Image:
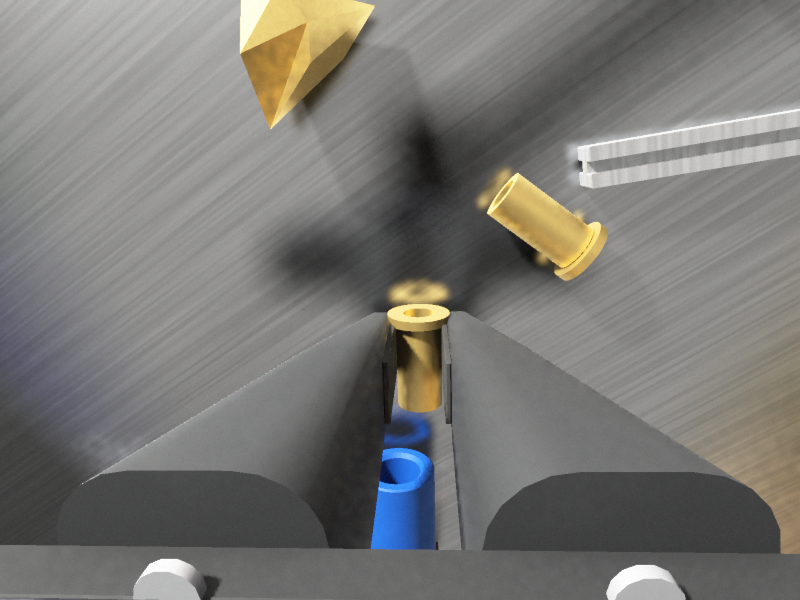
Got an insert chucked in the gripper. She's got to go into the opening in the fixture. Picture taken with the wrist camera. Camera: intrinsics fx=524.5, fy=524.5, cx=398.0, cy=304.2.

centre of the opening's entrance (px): (396, 467)
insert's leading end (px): (420, 401)
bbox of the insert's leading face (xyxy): [398, 392, 441, 412]
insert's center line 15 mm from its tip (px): (418, 342)
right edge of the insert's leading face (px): (441, 401)
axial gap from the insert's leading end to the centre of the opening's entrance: 16.6 mm
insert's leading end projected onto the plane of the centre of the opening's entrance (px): (421, 463)
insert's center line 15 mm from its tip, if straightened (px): (418, 342)
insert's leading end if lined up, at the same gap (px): (394, 405)
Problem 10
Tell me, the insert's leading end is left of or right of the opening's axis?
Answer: right
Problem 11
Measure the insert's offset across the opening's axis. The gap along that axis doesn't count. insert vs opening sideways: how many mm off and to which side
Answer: 6.0 mm, right
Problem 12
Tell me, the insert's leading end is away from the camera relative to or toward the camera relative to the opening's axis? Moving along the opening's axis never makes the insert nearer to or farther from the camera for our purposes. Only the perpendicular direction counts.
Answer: away
